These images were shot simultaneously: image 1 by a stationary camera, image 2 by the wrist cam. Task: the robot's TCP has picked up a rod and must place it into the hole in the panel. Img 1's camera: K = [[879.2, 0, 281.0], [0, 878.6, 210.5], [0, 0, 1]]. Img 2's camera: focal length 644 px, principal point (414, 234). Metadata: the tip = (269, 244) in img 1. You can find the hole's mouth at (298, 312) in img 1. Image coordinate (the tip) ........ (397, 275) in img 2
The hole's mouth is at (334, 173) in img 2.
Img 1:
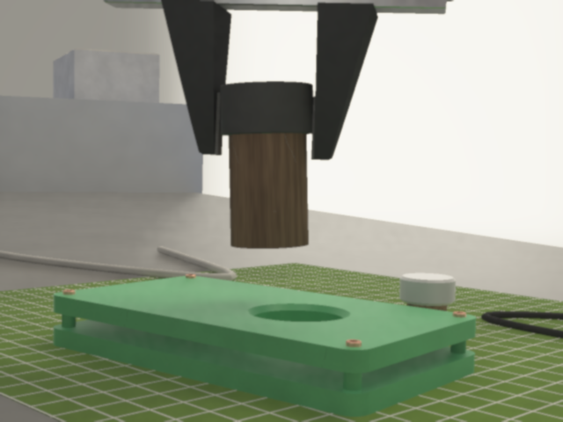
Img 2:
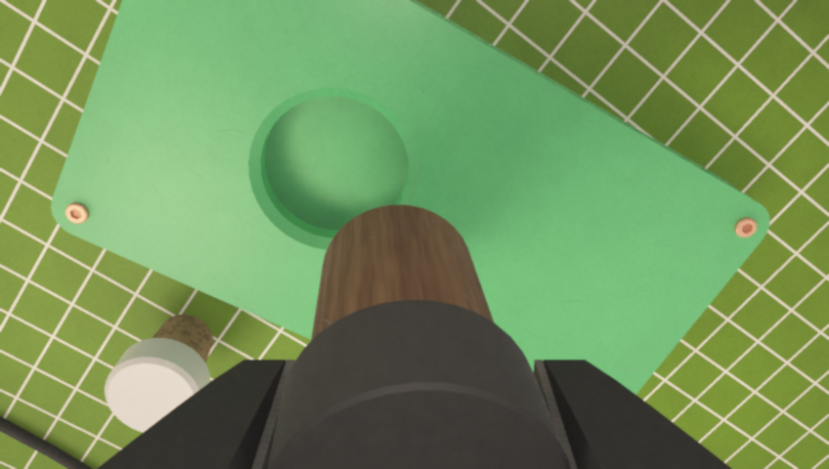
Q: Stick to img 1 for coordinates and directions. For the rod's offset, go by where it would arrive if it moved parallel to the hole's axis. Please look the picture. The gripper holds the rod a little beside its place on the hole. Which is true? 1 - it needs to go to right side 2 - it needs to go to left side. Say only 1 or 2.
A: 1

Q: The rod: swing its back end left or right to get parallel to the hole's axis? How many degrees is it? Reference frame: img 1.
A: right, 2.3 degrees

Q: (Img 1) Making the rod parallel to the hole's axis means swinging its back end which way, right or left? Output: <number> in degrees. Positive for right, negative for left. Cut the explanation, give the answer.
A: 2.3

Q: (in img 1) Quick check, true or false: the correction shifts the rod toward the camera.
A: True

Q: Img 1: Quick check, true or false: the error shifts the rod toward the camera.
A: False

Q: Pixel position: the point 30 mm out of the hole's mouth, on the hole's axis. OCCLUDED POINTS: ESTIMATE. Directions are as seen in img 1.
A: (300, 221)

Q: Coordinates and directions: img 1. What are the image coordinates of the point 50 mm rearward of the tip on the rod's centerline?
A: (266, 98)

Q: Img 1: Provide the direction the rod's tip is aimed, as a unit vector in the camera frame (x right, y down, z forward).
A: [0.02, 1.00, 0.06]

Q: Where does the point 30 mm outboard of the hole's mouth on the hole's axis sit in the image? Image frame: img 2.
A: (317, 231)

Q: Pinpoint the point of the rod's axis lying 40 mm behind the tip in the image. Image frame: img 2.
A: (411, 421)

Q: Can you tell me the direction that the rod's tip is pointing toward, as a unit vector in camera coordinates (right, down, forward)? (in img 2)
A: [-0.07, -0.39, 0.92]

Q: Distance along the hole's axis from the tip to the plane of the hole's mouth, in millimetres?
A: 21 mm

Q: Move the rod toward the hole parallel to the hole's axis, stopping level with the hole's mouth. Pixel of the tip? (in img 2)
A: (397, 230)

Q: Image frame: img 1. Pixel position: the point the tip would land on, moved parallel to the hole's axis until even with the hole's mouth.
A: (268, 304)

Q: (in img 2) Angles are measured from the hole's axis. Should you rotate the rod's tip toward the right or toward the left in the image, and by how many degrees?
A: Toward the right, 2.3°
